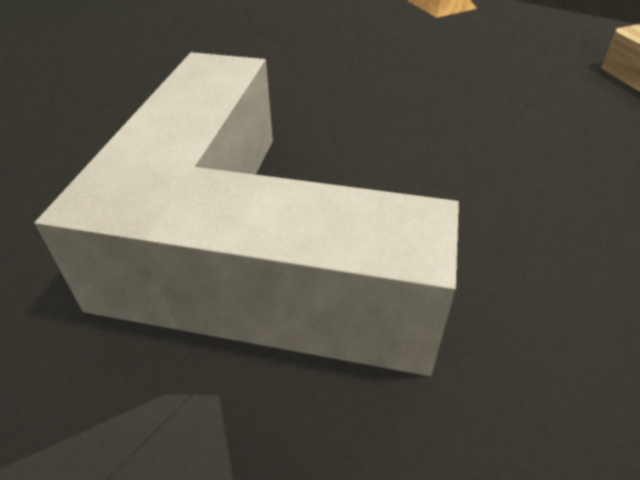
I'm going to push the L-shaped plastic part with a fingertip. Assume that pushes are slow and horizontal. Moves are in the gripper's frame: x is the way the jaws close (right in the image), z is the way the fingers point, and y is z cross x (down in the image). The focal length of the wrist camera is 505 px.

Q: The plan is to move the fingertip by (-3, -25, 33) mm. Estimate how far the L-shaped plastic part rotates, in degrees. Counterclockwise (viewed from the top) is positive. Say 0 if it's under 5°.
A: 0
